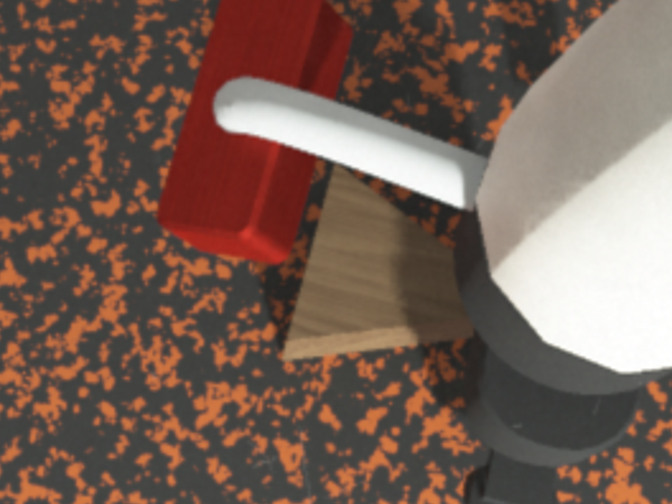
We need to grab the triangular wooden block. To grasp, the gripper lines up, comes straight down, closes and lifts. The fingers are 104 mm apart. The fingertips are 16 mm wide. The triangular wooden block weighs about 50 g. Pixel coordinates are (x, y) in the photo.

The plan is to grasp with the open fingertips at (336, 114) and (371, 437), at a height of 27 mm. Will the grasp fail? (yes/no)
no
